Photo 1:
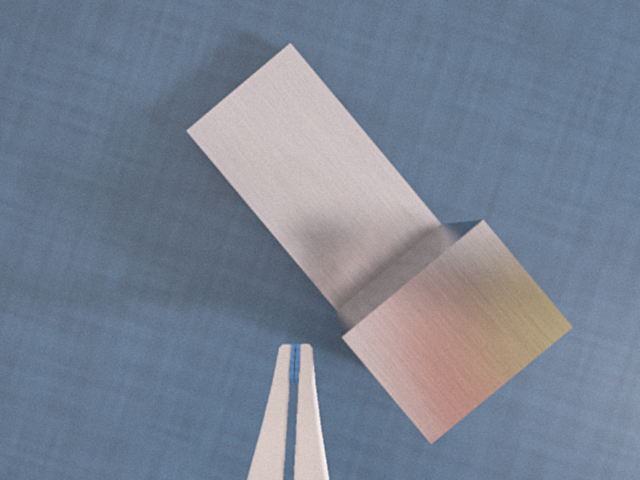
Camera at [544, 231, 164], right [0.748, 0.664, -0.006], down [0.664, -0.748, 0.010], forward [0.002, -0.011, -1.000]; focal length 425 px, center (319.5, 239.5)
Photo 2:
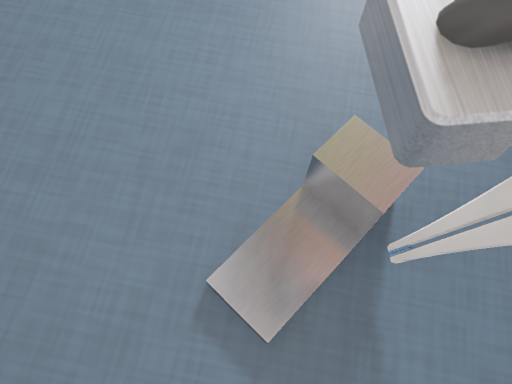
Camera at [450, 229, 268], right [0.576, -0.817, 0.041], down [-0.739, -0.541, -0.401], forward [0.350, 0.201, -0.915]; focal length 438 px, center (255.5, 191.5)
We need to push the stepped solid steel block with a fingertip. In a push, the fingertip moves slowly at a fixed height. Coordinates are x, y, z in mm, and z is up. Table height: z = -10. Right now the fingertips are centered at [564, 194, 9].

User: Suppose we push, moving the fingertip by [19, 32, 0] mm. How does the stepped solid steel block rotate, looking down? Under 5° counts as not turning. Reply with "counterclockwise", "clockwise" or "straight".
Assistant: counterclockwise
